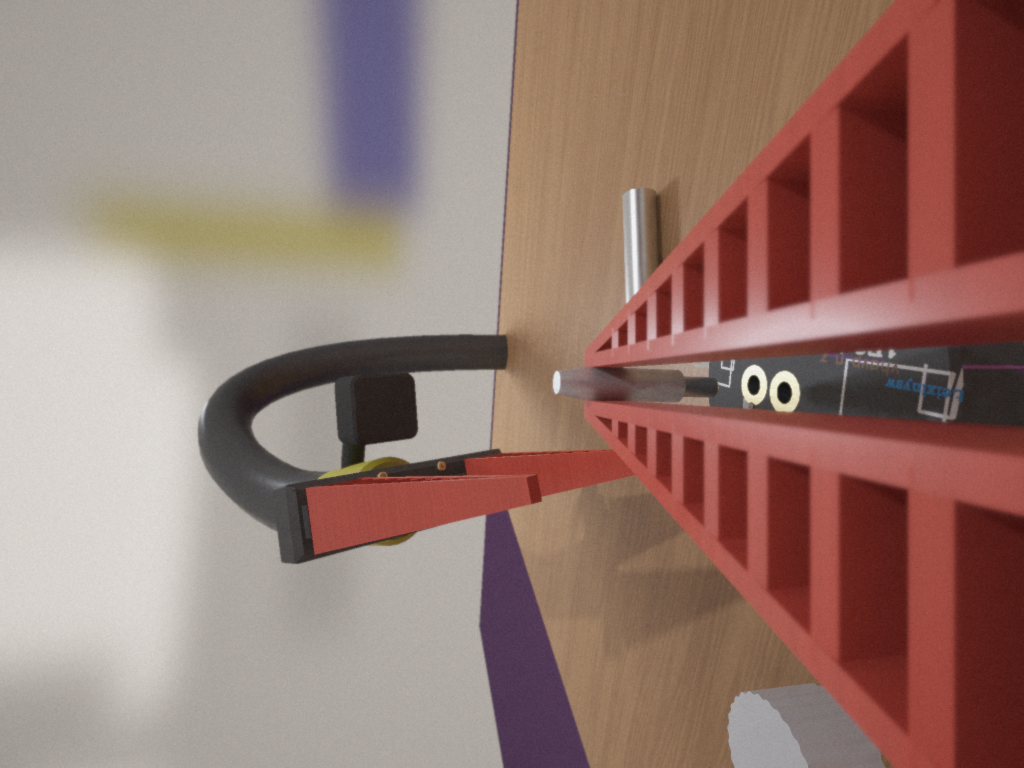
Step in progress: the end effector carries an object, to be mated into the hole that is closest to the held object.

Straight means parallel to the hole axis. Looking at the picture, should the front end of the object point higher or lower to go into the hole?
higher

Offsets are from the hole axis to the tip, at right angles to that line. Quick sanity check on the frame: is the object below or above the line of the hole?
Below

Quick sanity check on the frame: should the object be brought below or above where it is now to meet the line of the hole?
Above

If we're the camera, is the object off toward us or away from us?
toward us

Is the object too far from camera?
No
